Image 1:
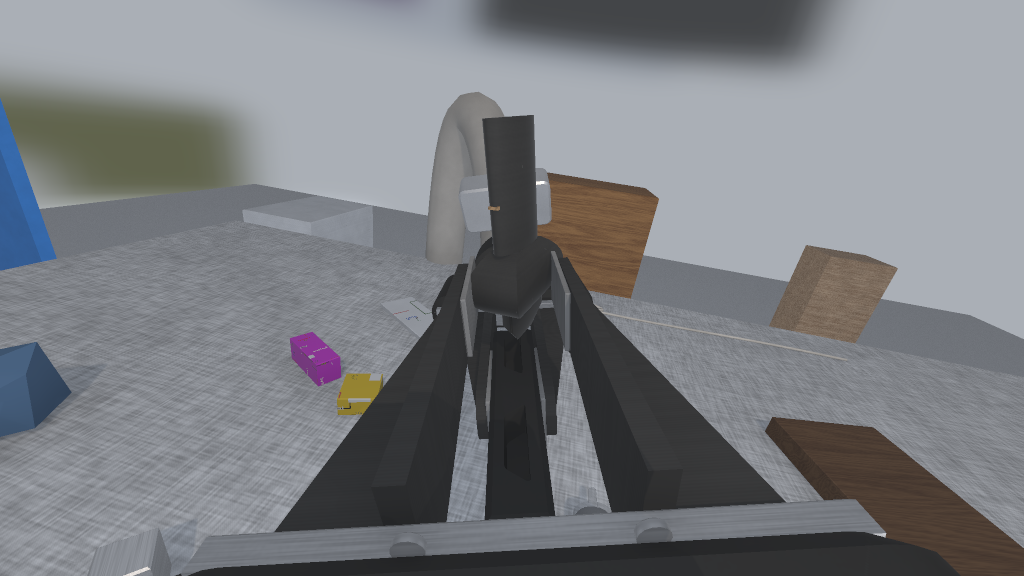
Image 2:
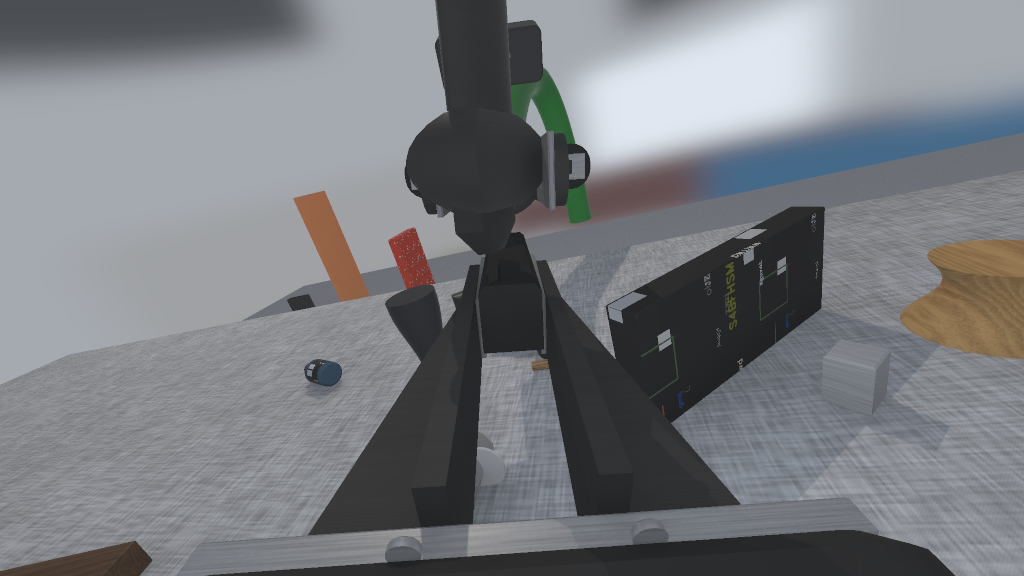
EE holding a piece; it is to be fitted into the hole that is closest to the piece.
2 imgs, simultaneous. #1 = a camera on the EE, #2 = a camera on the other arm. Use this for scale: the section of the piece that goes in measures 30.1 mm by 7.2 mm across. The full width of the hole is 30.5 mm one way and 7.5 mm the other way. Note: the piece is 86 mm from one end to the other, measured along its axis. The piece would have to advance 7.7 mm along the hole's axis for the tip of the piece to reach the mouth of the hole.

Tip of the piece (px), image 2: [493, 250]
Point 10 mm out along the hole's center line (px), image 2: [507, 239]
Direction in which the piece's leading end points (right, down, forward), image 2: [0.06, 0.95, 0.31]
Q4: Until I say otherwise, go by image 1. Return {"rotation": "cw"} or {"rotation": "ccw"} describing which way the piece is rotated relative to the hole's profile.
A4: {"rotation": "cw"}
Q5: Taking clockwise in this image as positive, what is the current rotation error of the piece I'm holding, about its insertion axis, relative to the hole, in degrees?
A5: +28°
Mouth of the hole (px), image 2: [509, 268]
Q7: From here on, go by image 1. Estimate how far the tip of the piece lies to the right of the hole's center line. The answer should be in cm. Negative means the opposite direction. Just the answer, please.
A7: 0.46
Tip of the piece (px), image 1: [521, 330]
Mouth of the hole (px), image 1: [512, 351]
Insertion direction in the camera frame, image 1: [0.06, 0.90, 0.42]
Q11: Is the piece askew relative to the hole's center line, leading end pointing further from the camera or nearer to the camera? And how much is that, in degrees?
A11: 0 degrees
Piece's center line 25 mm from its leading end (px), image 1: [518, 278]
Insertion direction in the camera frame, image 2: [0.06, 0.95, 0.31]
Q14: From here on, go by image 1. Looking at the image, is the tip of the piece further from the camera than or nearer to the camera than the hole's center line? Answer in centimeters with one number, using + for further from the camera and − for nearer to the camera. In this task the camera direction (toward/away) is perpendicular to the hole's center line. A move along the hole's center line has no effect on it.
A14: 0.45
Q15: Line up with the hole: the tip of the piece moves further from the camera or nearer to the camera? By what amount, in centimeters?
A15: Nearer, 0.45 cm
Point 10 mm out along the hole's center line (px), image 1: [511, 332]
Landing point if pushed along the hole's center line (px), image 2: [495, 273]
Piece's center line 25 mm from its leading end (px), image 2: [487, 169]
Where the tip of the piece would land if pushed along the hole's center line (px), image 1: [522, 345]
